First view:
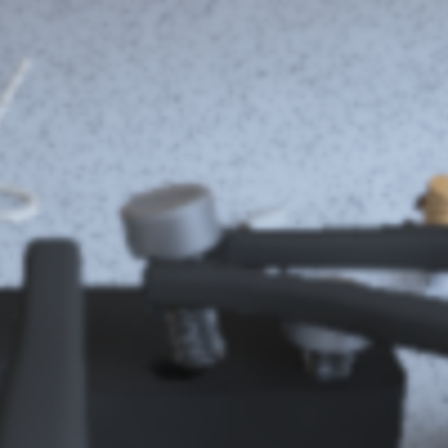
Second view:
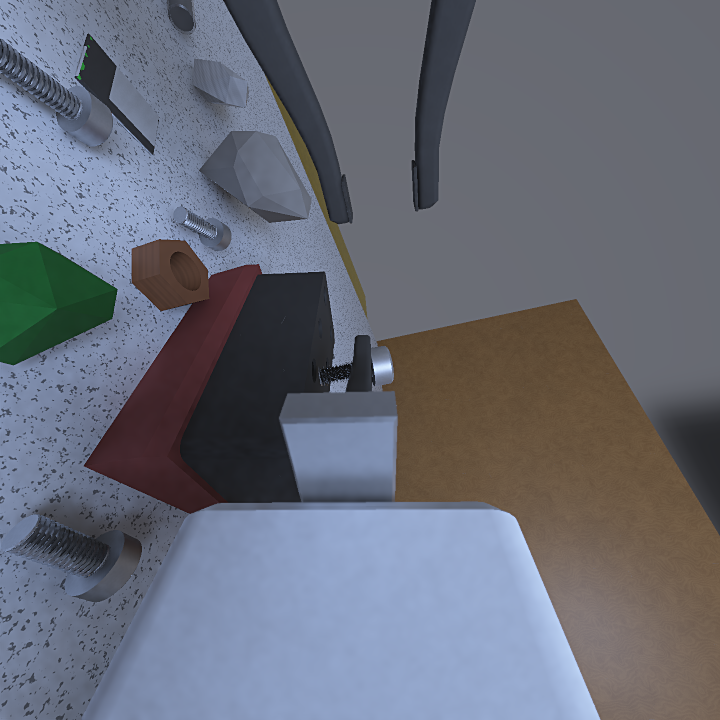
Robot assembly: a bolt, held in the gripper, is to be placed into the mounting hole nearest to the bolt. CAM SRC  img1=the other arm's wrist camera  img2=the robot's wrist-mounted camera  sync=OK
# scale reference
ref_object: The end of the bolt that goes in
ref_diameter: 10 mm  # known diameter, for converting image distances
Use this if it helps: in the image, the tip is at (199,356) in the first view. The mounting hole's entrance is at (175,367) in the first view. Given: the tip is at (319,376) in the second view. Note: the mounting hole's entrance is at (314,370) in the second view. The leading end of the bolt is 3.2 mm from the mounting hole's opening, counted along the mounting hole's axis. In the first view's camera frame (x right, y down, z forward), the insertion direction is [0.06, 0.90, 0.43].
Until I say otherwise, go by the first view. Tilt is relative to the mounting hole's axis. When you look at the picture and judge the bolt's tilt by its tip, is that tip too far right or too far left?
The tip is too far right.

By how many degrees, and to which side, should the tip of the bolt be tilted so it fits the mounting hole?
11° to the left
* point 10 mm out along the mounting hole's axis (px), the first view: (175,324)
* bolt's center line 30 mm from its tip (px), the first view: (170,222)
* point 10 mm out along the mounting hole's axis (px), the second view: (334,369)
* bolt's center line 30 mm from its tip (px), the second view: (379,365)
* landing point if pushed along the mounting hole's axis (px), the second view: (312,376)
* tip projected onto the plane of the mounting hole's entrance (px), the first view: (199,369)
